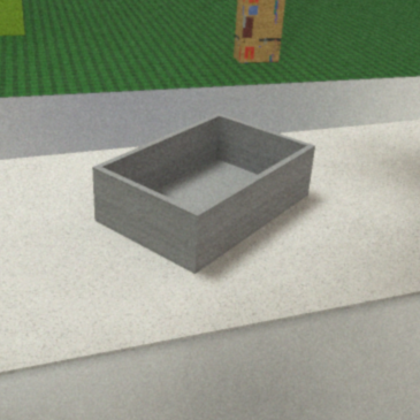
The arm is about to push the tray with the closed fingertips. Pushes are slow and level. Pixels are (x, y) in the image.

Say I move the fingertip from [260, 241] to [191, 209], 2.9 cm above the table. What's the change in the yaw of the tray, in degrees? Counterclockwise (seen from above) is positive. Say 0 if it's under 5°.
-14
